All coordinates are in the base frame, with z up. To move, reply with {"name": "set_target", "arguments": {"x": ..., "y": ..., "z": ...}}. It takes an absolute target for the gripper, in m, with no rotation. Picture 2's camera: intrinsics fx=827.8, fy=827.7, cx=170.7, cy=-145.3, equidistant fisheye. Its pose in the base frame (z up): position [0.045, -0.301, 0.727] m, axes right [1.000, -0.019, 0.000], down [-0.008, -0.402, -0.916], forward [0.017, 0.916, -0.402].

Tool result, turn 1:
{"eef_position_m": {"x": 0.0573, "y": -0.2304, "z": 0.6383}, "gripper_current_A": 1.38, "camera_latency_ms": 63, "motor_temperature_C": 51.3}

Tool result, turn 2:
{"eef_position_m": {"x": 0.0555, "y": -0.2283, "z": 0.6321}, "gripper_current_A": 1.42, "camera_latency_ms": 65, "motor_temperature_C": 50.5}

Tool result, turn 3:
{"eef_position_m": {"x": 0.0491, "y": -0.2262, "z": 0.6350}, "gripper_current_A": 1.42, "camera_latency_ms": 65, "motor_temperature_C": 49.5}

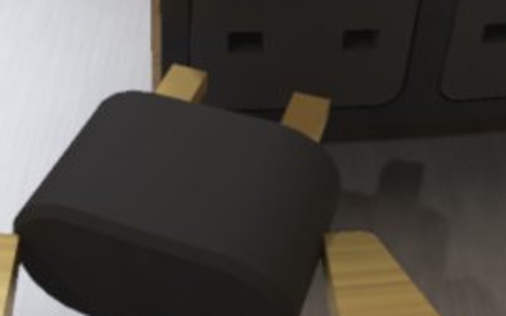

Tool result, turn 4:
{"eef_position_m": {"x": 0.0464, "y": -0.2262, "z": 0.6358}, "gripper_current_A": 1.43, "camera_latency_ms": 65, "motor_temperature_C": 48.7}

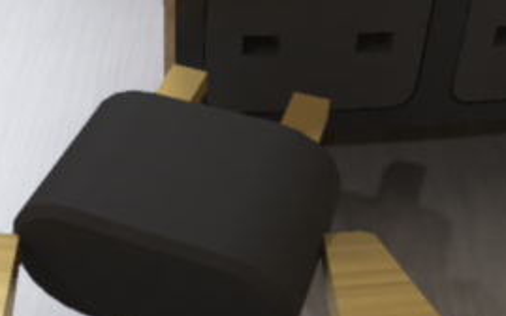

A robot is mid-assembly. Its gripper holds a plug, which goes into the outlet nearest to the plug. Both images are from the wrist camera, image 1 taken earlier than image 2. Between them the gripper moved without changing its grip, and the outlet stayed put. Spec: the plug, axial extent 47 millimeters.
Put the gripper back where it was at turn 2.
{"name": "set_target", "arguments": {"x": 0.0555, "y": -0.2283, "z": 0.6321}}
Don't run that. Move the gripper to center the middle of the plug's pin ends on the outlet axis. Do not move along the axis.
{"name": "set_target", "arguments": {"x": 0.0606, "y": -0.2265, "z": 0.6348}}
